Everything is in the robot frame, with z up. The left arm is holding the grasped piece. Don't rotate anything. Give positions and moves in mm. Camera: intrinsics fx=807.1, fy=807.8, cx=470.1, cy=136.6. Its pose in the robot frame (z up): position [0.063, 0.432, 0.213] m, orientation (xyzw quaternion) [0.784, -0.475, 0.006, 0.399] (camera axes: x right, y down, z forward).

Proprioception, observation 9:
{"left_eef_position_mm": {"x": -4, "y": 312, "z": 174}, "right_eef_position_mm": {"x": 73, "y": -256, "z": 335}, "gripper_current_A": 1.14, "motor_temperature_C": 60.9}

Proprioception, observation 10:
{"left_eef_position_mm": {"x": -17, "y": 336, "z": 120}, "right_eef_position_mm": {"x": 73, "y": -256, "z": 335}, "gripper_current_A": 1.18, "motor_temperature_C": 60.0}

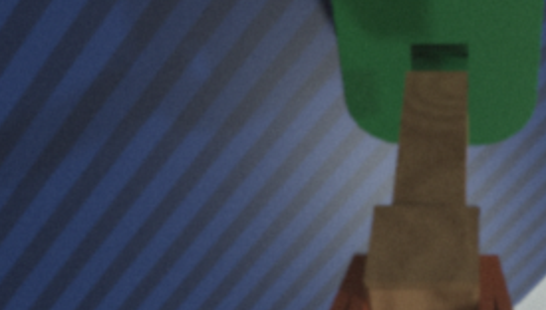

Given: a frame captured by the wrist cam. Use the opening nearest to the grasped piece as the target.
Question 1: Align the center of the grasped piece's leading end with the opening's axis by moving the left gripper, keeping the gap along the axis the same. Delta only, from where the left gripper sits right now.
{"x": 0, "y": 0, "z": 0}

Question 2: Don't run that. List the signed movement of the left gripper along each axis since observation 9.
{"x": -13, "y": 24, "z": -54}

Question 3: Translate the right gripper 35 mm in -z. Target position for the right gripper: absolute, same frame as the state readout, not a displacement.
{"x": 73, "y": -256, "z": 300}
